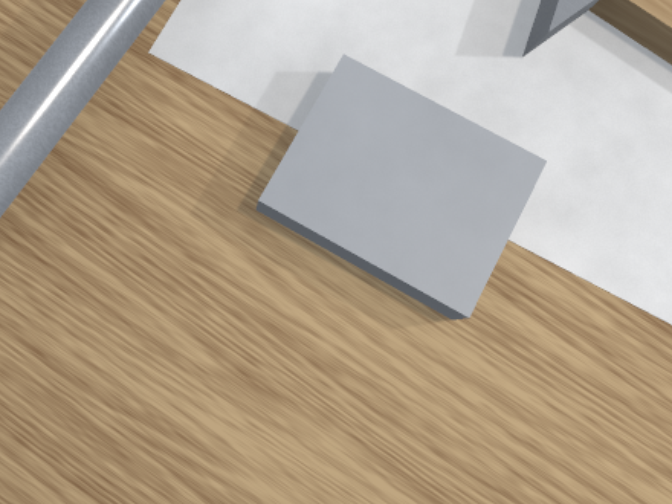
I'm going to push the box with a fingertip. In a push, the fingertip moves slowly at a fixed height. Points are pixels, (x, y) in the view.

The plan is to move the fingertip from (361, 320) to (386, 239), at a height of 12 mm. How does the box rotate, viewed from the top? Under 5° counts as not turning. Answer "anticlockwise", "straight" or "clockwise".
straight
